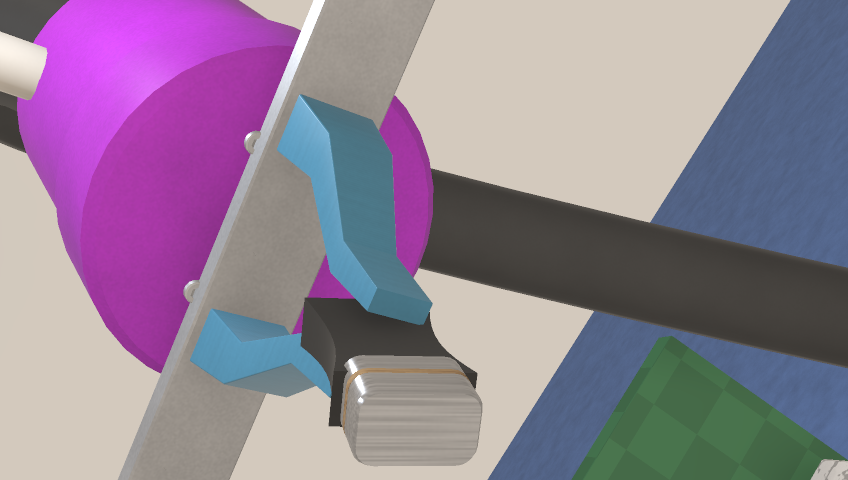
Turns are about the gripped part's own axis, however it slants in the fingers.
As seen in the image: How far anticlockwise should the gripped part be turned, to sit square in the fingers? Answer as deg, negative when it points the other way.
-18

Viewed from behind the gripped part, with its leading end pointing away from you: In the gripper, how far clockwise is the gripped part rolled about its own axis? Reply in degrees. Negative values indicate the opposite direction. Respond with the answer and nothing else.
18
